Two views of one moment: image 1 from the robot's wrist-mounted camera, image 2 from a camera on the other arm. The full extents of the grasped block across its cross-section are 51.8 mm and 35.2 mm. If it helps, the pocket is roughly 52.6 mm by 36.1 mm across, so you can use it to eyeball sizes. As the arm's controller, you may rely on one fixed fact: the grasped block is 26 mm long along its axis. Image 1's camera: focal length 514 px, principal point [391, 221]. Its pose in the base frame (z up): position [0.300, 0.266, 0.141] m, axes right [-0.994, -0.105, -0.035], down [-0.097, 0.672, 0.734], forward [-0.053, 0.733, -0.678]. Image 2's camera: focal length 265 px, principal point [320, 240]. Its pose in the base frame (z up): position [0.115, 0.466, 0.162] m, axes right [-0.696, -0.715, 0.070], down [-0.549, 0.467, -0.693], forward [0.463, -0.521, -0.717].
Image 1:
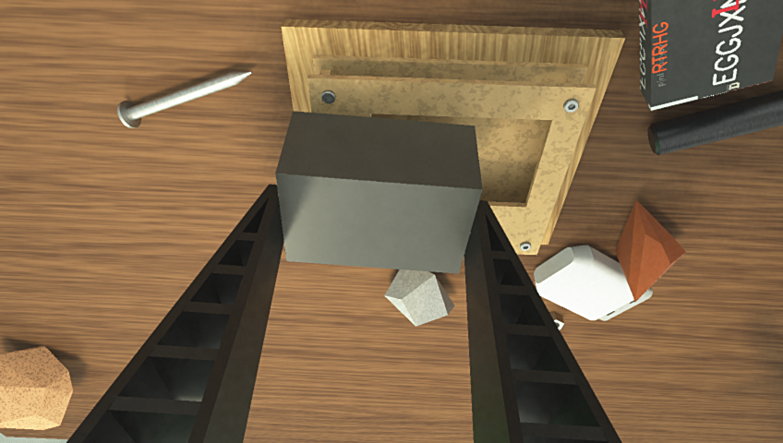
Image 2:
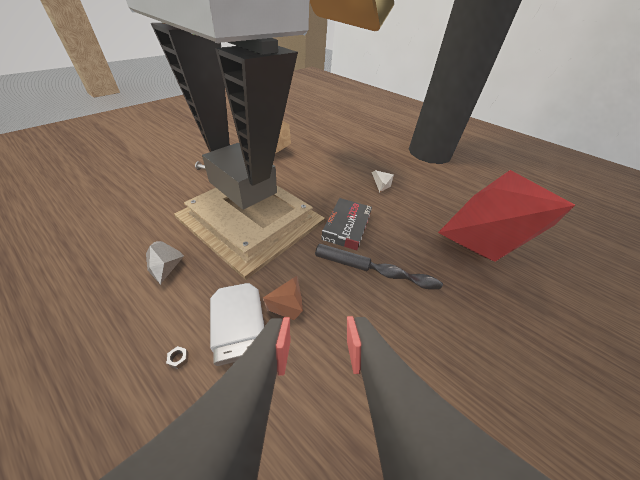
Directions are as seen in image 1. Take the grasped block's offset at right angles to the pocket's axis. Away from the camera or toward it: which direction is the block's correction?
Away from the camera.
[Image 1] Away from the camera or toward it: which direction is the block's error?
Toward the camera.
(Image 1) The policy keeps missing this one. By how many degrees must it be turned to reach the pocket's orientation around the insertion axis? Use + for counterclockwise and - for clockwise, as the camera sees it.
3.1°
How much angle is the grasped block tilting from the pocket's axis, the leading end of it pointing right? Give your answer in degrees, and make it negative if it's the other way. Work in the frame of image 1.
0.0
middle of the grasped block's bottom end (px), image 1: [380, 165]
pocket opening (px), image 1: [454, 164]
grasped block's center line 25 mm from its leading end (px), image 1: [376, 224]
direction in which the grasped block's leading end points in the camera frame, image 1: [0.04, -0.73, 0.68]
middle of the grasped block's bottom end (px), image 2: [242, 187]
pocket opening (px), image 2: [259, 203]
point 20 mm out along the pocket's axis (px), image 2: [256, 183]
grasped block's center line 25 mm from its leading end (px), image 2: [238, 162]
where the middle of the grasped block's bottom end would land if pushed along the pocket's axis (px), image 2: [243, 190]
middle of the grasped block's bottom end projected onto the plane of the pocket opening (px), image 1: [381, 157]
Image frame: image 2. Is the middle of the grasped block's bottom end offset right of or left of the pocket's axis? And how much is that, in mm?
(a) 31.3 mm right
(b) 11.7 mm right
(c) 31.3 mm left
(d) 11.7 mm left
d
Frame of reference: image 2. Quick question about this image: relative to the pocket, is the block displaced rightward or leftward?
It's displaced leftward.
